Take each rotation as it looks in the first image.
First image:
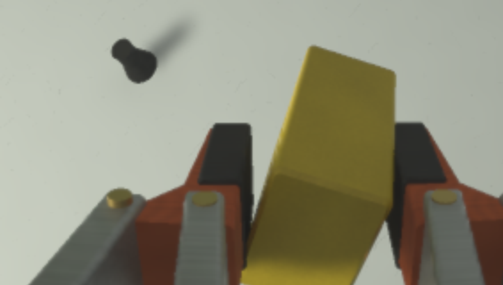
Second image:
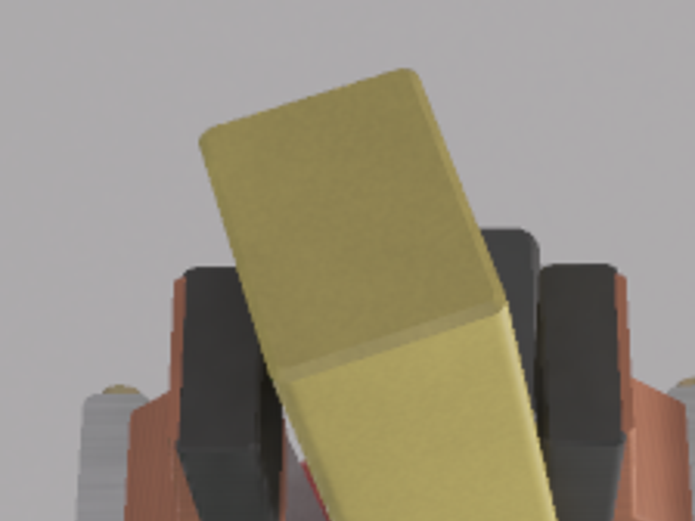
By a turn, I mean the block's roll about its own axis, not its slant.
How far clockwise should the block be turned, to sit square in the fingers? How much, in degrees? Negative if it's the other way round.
-16
